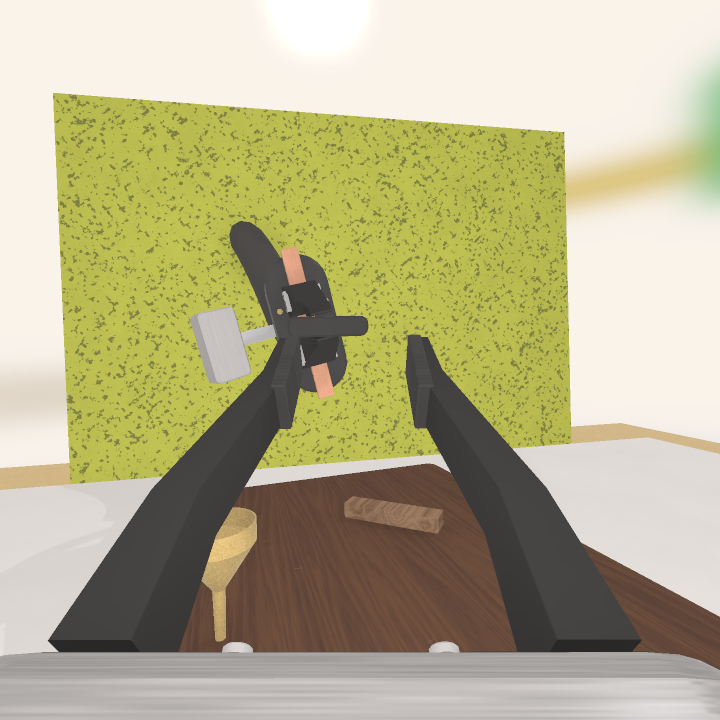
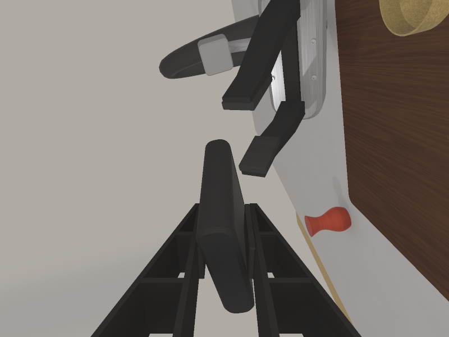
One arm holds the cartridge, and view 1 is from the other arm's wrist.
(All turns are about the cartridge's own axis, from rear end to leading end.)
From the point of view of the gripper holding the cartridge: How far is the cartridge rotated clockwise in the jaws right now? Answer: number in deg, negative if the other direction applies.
-12

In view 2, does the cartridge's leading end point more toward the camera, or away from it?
away
